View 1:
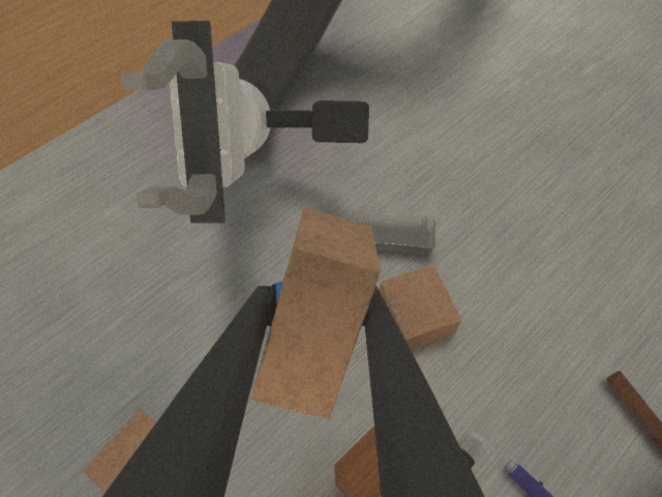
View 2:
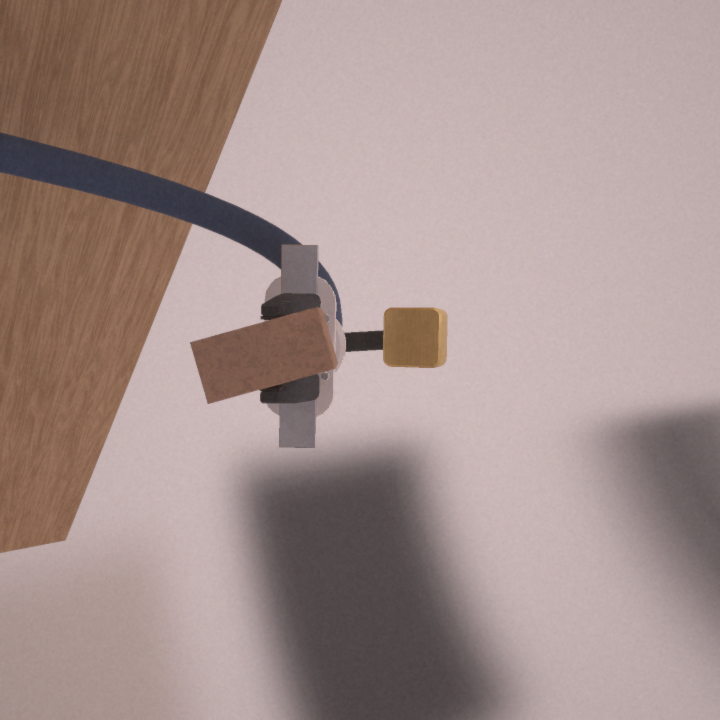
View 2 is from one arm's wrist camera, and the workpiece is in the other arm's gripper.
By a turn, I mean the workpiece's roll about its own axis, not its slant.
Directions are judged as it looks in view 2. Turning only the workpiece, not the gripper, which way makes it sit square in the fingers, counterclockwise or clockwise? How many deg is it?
clockwise, 16.6°
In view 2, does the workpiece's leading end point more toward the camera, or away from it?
toward
